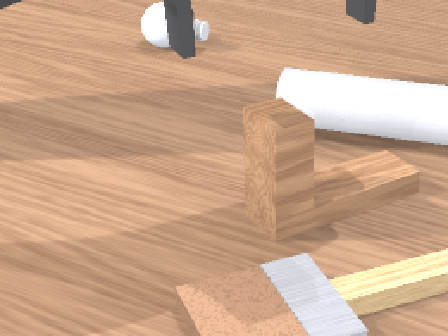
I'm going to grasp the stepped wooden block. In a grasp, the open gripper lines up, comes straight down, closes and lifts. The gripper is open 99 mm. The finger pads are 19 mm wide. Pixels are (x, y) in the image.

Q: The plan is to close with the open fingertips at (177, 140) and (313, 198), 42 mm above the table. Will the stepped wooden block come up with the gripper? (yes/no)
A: no
